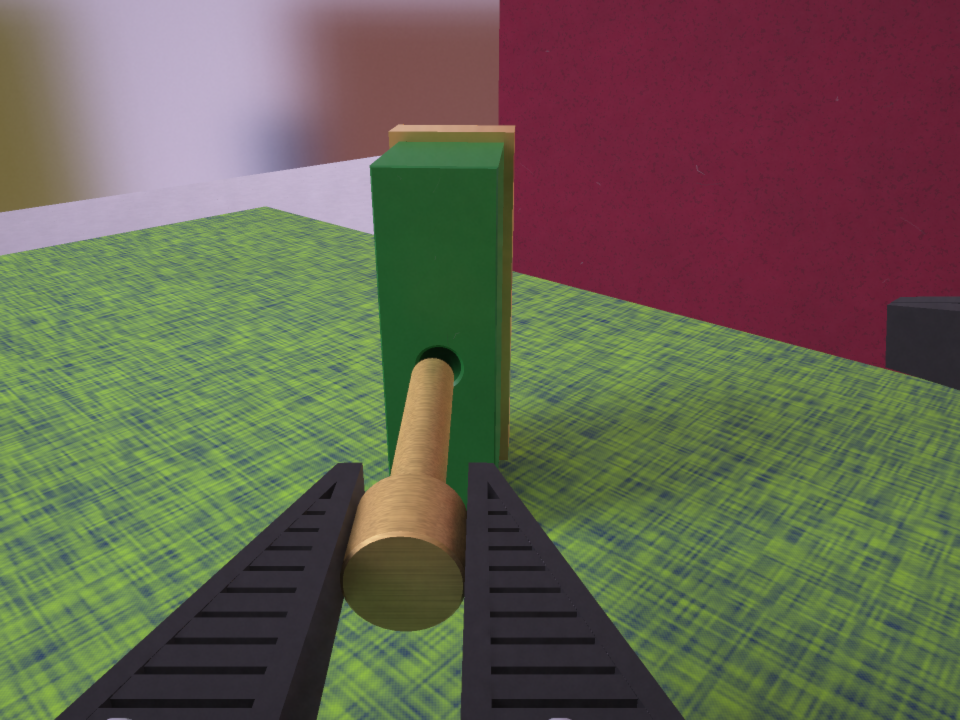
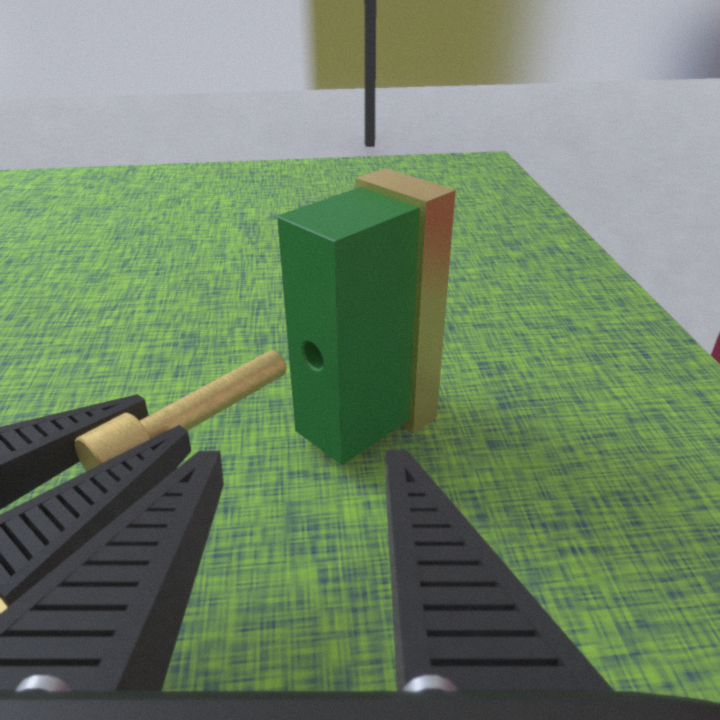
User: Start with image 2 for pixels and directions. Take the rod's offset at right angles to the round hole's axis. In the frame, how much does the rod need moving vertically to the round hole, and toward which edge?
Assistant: 4 mm, toward the bottom edge

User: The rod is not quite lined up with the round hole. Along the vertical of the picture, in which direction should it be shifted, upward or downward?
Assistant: Downward

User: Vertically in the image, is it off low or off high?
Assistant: High

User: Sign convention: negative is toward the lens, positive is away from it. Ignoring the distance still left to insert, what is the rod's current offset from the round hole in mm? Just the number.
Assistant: -4

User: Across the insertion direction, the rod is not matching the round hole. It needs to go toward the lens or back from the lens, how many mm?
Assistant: Back from the lens, 4 mm.

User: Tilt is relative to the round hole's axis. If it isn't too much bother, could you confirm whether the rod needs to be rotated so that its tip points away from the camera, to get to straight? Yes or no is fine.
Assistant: No

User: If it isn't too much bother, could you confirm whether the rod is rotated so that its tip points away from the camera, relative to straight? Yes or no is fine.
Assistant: Yes

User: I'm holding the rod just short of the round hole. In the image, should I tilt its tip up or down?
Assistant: Down
